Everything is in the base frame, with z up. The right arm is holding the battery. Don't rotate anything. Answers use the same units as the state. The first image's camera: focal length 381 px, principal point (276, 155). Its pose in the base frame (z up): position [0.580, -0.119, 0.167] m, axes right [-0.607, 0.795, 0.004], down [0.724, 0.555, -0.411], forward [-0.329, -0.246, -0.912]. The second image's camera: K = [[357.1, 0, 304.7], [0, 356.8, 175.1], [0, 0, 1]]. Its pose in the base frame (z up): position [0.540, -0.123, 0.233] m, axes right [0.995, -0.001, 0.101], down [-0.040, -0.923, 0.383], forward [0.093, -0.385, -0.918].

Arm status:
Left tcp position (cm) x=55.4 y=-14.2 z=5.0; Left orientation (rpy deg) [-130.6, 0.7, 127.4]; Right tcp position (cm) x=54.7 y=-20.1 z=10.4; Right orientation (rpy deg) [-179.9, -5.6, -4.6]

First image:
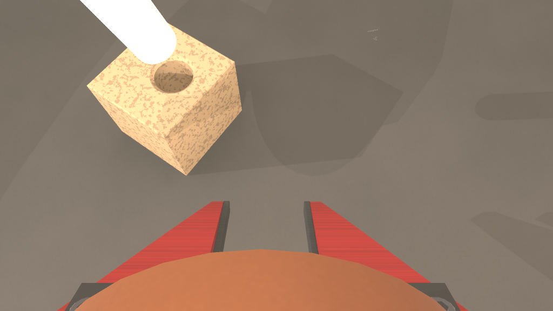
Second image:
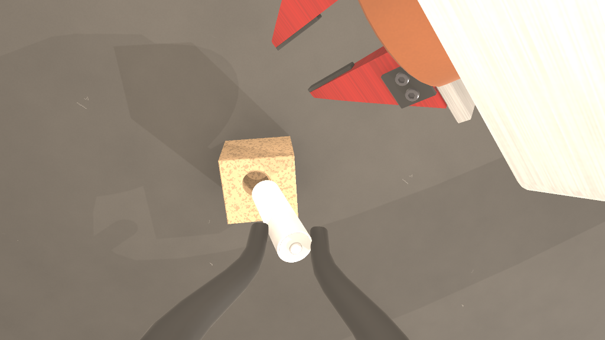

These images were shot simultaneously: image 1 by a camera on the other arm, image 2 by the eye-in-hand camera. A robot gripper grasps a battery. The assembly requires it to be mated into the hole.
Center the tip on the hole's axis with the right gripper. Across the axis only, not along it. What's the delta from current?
x=-0.6 y=-0.8 z=0.0

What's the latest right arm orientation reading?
[-179.9, -5.6, -4.6]
